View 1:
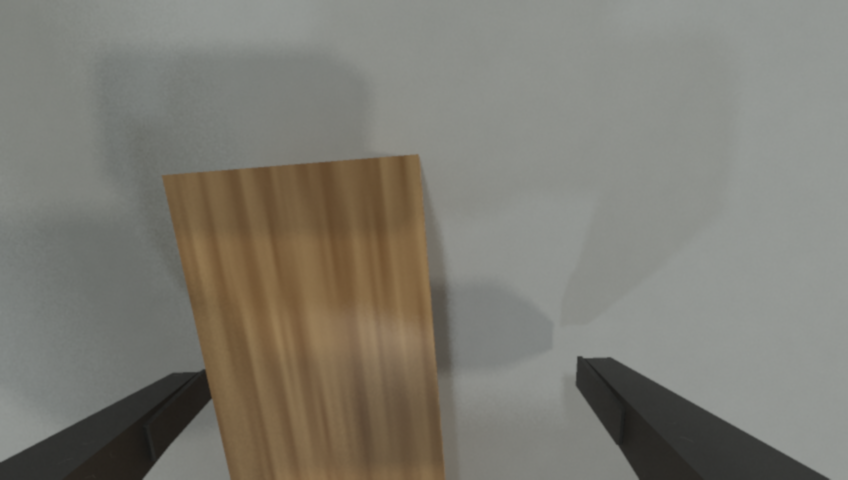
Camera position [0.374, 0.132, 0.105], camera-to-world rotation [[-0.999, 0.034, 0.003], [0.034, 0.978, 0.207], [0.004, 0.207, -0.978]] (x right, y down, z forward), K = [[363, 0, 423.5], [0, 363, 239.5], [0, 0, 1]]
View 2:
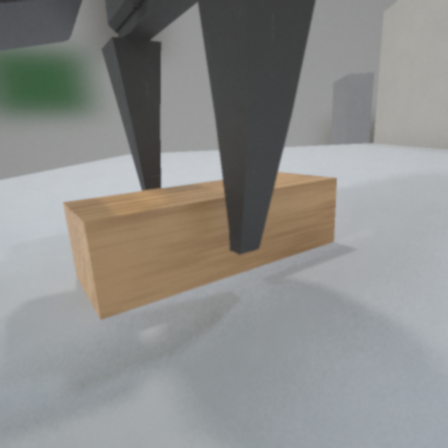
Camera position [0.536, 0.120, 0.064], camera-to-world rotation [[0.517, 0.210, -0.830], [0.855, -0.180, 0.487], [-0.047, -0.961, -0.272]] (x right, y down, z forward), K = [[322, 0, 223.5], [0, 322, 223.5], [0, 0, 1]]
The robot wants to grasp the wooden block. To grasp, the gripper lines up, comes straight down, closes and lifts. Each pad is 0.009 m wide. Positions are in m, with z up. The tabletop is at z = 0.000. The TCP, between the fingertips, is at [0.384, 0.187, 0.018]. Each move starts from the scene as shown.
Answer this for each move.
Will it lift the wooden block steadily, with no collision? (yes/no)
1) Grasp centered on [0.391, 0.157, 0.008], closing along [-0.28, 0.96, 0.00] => no
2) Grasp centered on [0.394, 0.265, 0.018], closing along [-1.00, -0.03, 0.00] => yes
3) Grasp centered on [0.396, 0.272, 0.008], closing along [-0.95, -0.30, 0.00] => no
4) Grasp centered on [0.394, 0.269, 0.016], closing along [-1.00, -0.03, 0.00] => no
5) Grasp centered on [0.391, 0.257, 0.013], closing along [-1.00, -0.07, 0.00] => yes
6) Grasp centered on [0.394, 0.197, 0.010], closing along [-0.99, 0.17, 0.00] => yes
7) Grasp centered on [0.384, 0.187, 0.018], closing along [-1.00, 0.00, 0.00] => yes
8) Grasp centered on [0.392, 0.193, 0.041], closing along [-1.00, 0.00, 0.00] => no
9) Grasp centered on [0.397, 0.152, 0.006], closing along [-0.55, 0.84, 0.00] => no
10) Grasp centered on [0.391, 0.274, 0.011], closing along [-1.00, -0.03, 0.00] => no
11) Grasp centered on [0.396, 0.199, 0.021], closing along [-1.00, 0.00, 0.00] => yes
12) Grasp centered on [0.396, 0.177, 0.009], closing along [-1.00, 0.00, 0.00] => yes
